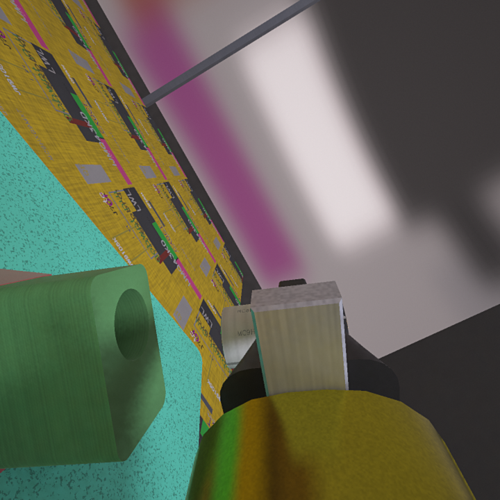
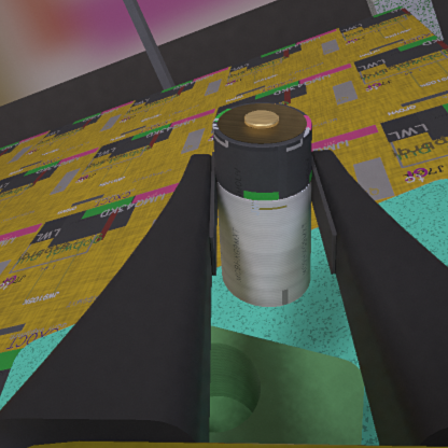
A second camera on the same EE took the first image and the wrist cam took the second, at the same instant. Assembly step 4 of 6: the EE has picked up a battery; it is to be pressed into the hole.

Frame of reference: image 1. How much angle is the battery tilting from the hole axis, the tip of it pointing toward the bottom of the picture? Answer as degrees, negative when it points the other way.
+1

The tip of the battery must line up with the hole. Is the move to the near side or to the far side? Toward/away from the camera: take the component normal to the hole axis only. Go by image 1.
near side

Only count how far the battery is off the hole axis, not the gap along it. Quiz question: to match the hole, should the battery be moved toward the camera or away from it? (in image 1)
Toward it

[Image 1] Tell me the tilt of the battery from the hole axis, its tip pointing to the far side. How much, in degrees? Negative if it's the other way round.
-1

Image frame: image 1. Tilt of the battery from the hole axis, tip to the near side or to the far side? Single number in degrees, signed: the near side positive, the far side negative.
+1
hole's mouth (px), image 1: (133, 323)
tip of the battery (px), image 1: (227, 337)
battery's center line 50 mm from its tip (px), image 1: (342, 324)
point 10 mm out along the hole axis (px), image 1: (156, 321)
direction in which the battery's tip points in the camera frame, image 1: [-0.99, 0.14, 0.09]
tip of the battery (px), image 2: (265, 273)
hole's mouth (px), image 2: (213, 383)
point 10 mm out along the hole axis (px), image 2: (211, 360)
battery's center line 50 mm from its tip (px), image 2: (261, 121)
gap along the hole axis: 34.3 mm
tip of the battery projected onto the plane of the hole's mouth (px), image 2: (268, 357)
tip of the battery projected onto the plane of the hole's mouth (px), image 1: (152, 344)

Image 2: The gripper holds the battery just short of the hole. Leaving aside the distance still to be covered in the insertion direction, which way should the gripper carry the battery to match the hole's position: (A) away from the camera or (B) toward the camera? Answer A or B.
B

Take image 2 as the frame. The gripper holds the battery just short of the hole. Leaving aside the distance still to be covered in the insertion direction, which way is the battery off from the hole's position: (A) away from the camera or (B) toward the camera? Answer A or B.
A
